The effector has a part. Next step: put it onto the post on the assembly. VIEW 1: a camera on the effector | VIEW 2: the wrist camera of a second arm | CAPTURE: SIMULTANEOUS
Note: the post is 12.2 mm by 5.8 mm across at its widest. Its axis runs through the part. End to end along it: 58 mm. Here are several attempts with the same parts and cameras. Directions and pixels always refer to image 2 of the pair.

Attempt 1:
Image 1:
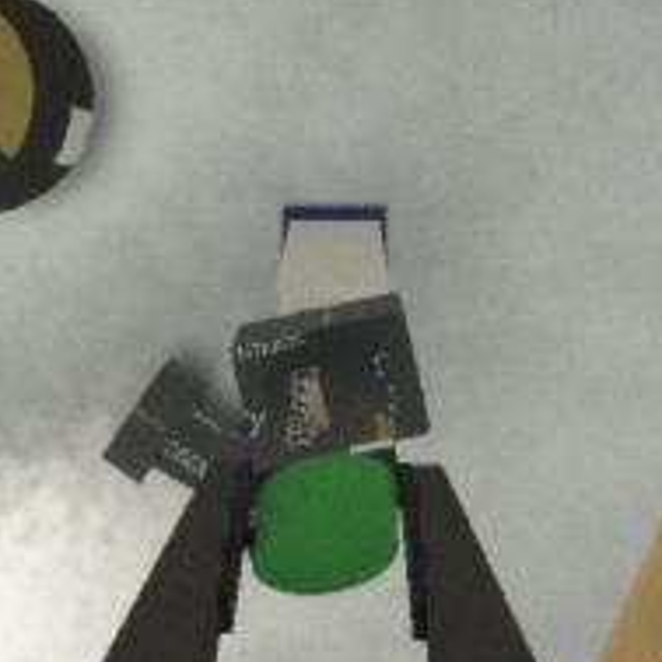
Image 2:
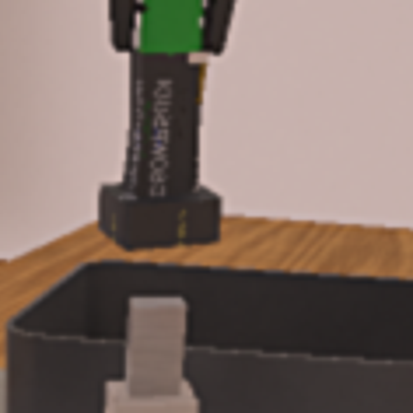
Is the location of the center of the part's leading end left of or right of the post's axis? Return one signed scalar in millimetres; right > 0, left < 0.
-1
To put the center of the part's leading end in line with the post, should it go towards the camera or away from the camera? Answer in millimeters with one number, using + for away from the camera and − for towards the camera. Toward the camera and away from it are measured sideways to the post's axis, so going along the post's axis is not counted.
-5
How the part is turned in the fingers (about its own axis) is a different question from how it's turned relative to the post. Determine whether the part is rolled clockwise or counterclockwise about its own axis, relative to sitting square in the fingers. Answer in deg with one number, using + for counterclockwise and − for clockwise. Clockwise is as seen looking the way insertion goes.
13
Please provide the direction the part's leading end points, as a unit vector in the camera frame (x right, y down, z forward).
[-0.06, 0.97, 0.25]
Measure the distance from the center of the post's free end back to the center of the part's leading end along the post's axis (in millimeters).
15 mm

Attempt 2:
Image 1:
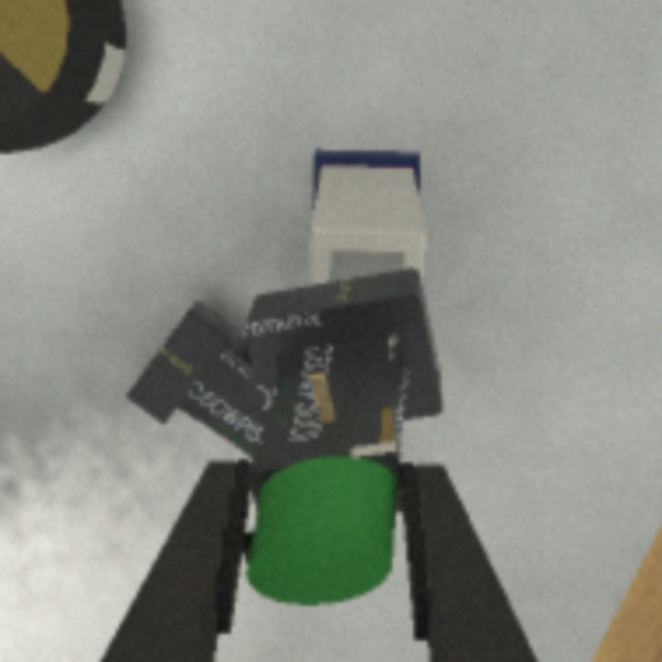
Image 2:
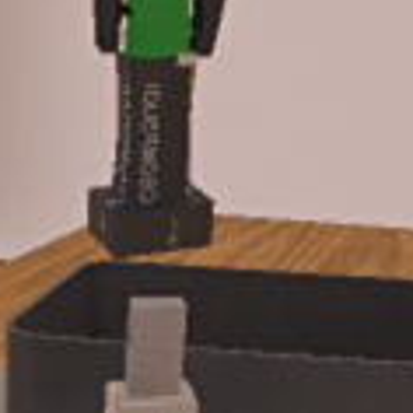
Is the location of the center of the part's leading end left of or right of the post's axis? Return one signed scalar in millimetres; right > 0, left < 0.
-3
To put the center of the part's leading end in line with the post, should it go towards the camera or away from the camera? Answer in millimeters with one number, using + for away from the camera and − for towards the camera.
1
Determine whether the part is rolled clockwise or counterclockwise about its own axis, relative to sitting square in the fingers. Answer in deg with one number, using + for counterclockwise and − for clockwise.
12
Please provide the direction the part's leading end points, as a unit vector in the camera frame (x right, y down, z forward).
[-0.04, 0.95, 0.32]
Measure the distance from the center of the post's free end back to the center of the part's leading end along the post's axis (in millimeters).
15 mm

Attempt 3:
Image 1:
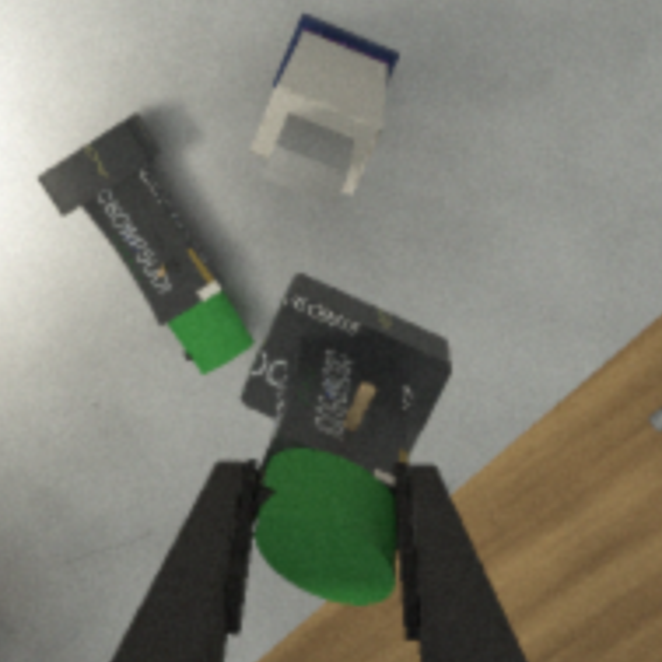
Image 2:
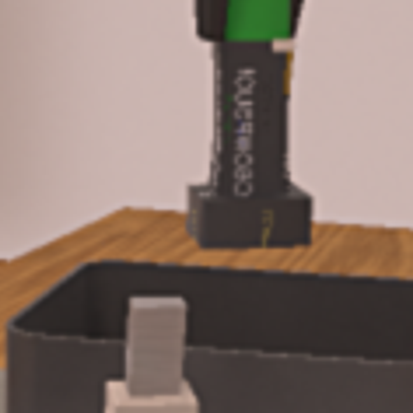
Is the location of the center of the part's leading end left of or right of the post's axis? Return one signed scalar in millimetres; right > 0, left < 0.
19
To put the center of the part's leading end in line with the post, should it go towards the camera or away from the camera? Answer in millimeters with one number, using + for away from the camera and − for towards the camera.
12
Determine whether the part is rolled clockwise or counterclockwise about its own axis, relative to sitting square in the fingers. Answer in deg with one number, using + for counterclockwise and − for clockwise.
-25
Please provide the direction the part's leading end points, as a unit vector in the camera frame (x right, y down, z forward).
[-0.01, 0.98, 0.18]
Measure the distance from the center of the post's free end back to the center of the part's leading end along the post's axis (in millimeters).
21 mm
